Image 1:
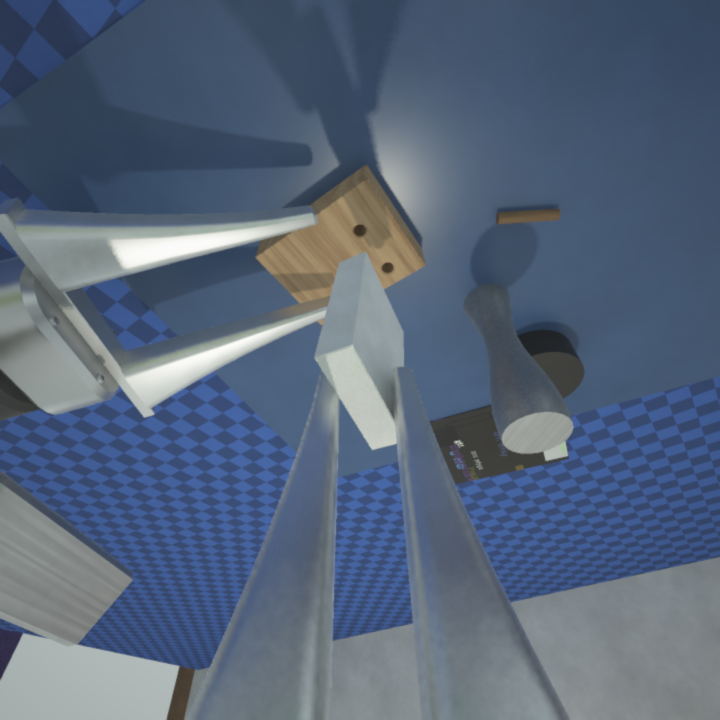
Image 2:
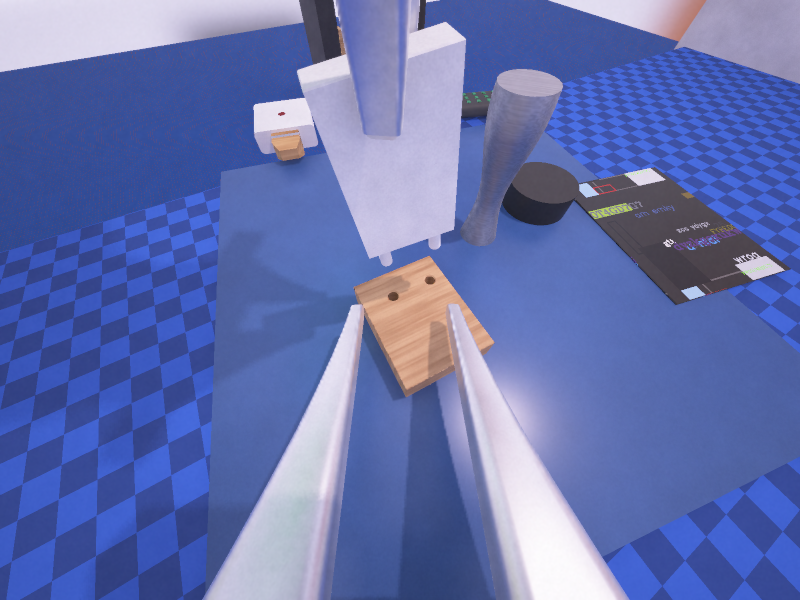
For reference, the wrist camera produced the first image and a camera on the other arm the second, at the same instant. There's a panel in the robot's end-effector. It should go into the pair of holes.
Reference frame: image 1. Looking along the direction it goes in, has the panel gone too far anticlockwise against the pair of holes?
No
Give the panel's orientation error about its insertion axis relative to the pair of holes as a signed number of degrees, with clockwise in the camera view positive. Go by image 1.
10°
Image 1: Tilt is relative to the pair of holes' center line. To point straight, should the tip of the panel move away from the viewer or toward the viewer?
toward
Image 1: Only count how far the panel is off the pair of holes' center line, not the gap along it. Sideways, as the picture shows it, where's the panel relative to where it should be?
Too far left
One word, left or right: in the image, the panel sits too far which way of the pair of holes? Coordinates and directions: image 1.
left
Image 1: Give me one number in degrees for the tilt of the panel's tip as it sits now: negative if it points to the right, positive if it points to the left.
-4°
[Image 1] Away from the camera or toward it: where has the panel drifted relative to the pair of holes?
Toward it
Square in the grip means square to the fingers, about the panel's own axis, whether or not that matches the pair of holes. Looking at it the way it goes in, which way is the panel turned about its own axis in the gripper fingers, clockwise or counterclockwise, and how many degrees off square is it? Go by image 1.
25° counterclockwise
